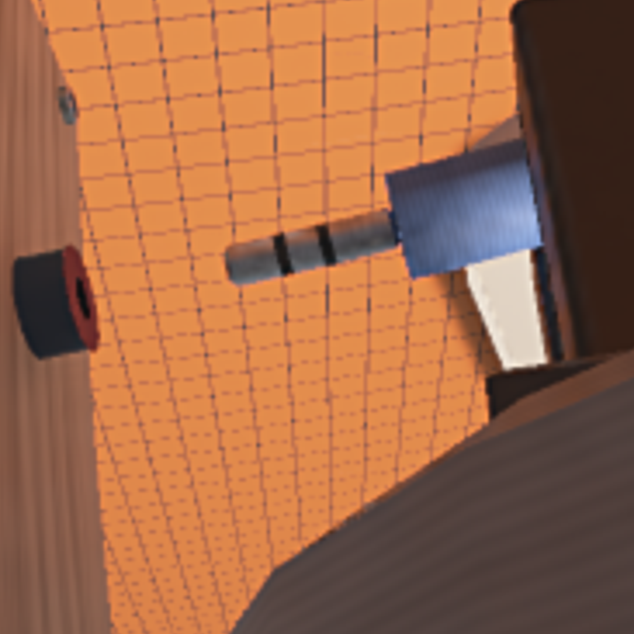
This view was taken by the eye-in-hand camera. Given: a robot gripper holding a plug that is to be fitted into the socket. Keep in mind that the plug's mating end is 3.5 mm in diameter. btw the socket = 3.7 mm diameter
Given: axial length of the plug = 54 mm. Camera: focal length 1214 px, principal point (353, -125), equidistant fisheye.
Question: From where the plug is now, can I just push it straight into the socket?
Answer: Yes. It's lined up and straight, so guide it straight in.
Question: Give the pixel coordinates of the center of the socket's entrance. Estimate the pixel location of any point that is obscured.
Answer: (82, 298)
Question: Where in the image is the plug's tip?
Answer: (226, 267)
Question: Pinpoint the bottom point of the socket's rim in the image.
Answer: (87, 320)
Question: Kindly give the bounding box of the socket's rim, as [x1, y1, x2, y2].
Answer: [74, 276, 89, 320]
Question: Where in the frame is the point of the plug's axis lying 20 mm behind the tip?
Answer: (470, 207)
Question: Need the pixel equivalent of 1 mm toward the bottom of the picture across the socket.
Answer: 12.3
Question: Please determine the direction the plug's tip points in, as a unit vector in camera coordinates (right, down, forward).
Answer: [-0.97, 0.23, -0.07]
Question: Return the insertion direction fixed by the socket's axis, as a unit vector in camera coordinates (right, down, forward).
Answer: [-0.97, 0.23, -0.07]
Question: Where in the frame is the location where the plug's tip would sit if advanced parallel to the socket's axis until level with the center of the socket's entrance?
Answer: (82, 298)
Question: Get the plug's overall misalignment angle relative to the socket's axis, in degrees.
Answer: 0.1 degrees
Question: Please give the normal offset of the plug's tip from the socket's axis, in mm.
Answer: 0 mm
